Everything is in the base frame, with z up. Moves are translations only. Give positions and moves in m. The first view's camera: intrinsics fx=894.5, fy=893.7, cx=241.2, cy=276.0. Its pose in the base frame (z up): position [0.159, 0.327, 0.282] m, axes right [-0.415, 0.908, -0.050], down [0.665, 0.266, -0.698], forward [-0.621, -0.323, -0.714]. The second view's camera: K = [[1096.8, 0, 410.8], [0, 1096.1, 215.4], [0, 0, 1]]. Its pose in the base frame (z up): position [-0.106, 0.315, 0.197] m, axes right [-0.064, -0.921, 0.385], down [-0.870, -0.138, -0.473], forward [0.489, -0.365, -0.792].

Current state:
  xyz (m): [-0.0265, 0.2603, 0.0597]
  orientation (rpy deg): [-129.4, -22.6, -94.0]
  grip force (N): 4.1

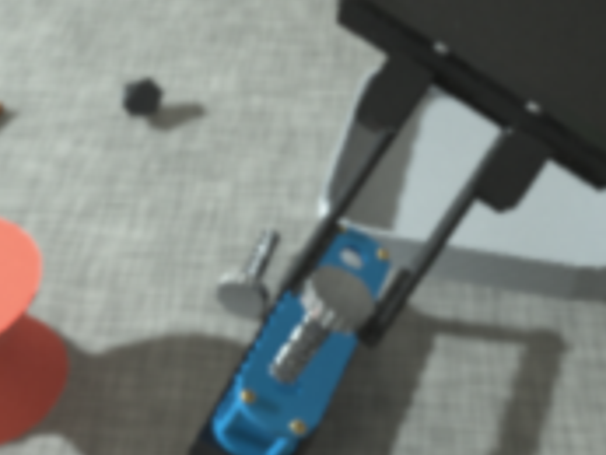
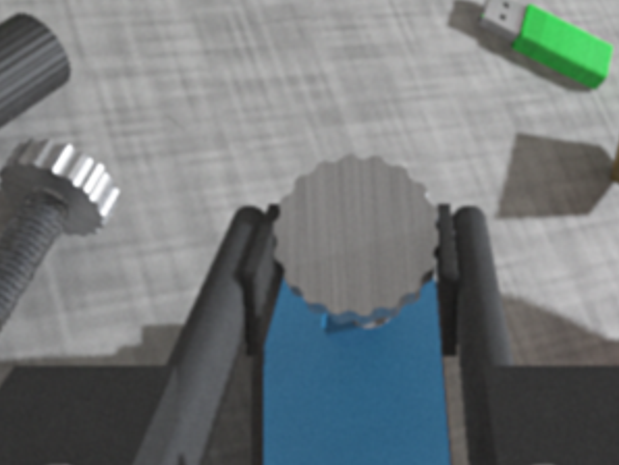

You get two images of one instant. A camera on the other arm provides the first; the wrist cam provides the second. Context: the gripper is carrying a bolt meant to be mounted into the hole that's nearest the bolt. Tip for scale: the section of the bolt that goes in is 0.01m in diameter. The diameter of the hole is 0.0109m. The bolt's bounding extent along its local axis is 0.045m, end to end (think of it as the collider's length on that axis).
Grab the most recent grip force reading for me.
4.1 N
